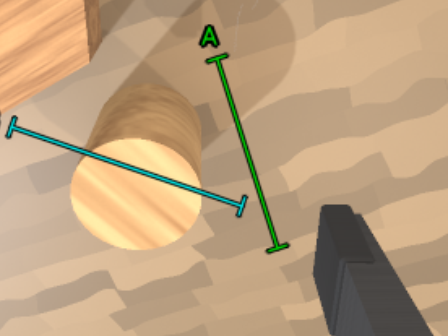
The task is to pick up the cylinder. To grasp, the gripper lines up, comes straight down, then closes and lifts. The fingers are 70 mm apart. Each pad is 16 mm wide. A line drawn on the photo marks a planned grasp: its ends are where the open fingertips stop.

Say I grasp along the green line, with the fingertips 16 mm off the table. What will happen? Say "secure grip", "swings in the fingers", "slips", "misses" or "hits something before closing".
misses
